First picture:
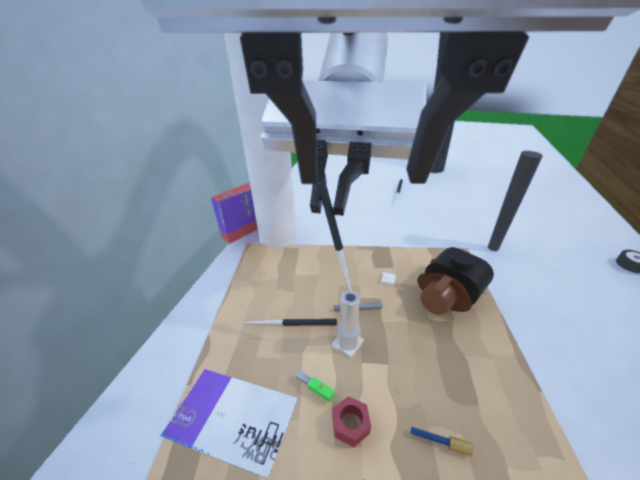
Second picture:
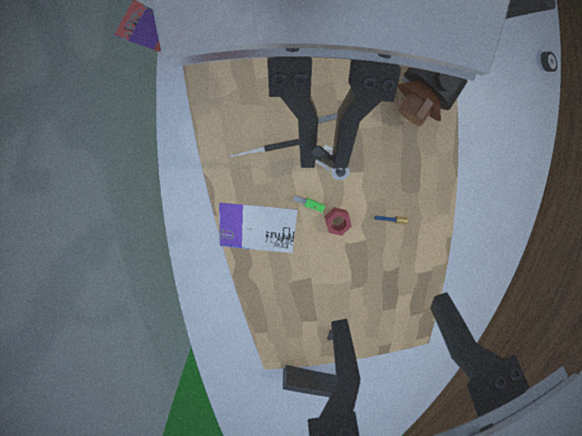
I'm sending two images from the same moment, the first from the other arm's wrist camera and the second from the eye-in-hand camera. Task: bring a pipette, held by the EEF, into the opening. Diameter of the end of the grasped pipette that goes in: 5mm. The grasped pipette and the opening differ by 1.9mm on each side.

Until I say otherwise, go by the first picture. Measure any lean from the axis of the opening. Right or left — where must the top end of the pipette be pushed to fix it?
It must be pushed to the right.
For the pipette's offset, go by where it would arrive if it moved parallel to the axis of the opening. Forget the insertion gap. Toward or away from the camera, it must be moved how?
Toward the camera
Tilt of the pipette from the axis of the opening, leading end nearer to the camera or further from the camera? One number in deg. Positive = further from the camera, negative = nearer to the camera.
-19
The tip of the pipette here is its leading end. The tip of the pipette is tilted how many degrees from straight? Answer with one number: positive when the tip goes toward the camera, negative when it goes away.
+19°
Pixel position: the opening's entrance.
(350, 297)
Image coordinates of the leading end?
(351, 293)
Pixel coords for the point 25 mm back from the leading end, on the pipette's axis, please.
(343, 265)
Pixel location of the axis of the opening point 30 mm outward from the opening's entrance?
(352, 269)
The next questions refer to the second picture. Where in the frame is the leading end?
(341, 169)
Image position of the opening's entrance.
(340, 171)
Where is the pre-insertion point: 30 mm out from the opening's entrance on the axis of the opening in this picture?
(348, 181)
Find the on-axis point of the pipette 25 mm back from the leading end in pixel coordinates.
(337, 165)
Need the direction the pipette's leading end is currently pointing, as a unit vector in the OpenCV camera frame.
[0.31, -0.09, 0.95]
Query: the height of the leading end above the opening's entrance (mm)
2
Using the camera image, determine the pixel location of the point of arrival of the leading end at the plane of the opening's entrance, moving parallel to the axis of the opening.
(341, 168)
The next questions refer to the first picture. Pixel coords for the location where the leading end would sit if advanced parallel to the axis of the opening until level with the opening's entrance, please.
(351, 295)
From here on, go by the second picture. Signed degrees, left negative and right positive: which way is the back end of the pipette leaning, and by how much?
-18°
